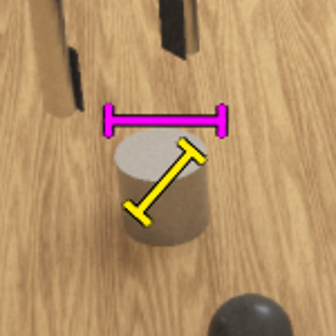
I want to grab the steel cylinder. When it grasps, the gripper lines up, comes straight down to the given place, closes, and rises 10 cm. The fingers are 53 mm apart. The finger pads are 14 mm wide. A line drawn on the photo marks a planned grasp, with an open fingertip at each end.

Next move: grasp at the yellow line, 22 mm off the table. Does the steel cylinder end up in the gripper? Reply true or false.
true
